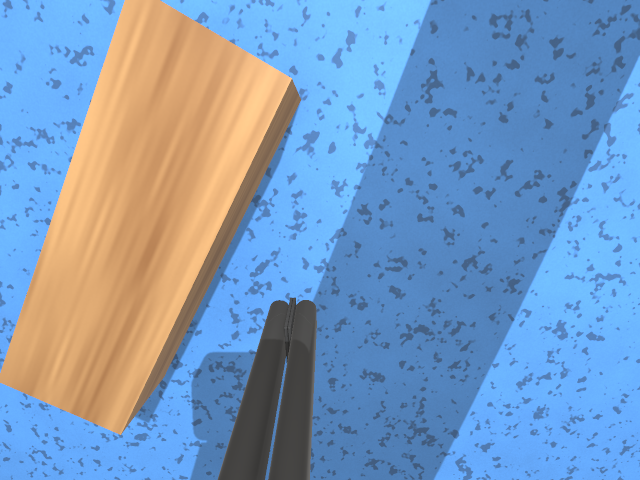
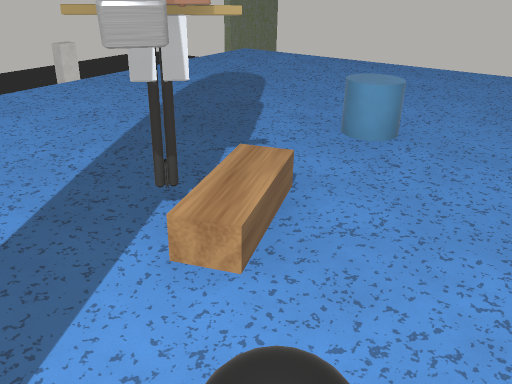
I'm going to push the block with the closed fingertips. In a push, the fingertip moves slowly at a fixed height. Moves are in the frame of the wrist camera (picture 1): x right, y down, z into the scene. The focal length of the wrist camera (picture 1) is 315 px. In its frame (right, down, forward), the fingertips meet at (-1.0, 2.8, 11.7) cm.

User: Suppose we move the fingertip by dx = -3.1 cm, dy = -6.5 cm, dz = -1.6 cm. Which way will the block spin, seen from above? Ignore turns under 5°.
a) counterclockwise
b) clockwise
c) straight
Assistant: a

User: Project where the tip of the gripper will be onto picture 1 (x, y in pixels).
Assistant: (193, 121)

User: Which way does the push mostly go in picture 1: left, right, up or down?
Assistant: up

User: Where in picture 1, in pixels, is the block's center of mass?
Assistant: (152, 237)

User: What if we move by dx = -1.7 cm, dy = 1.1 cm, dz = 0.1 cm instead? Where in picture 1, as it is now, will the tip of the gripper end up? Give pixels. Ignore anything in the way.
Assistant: (249, 342)
